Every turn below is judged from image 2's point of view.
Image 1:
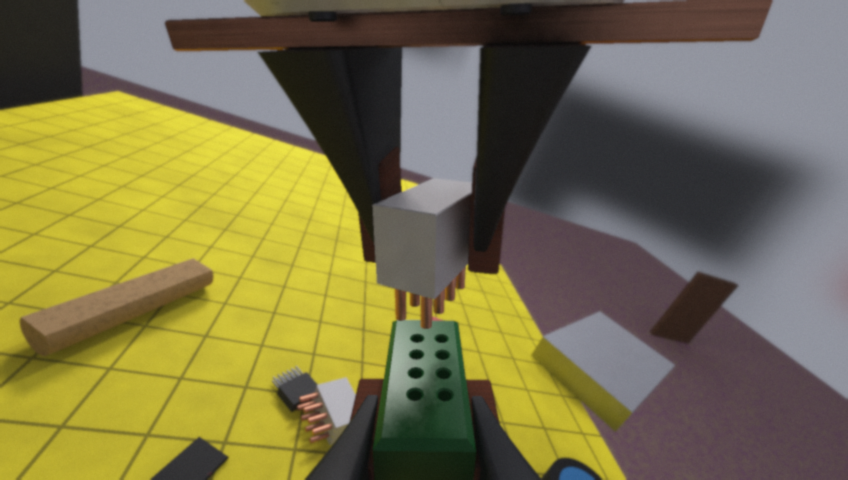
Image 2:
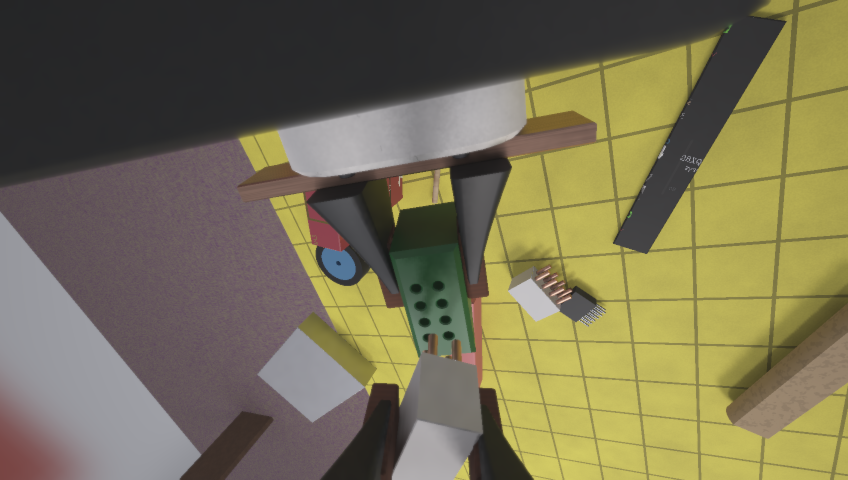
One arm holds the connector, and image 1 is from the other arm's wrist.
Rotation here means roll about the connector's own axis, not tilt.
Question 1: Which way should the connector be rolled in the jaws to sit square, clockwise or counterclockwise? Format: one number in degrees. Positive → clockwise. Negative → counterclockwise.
-16
